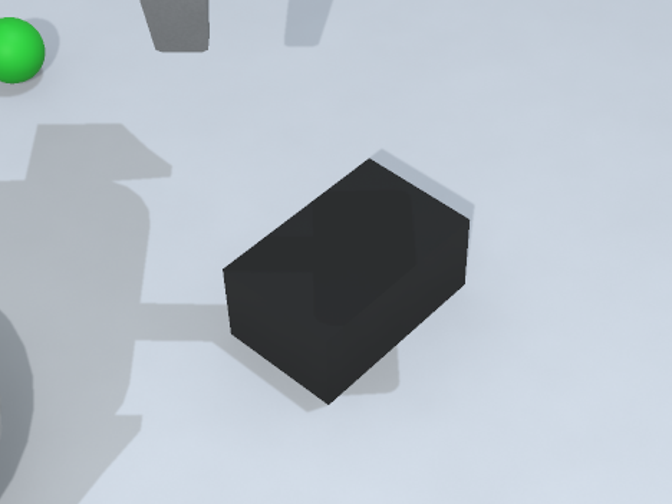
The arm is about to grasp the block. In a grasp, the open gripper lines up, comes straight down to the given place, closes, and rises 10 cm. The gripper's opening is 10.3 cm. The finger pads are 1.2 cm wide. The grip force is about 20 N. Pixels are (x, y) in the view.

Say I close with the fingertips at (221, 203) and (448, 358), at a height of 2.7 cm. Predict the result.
It's held firmly, and lifts cleanly.
